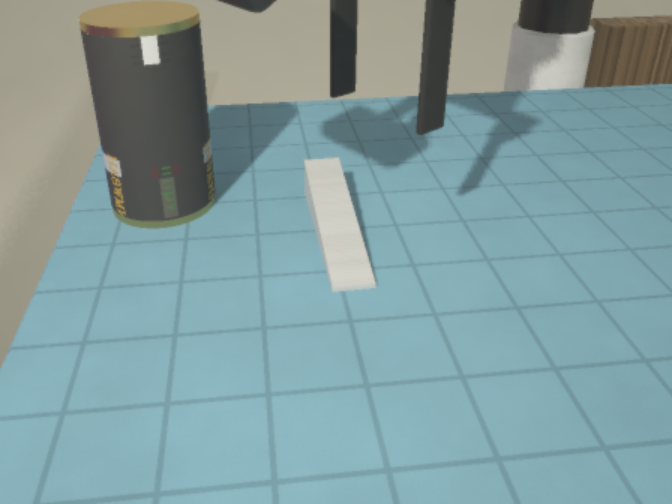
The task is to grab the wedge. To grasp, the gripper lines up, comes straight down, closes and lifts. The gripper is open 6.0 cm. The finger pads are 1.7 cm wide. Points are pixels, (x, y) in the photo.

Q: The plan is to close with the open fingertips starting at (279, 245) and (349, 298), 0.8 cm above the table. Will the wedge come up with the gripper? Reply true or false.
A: false
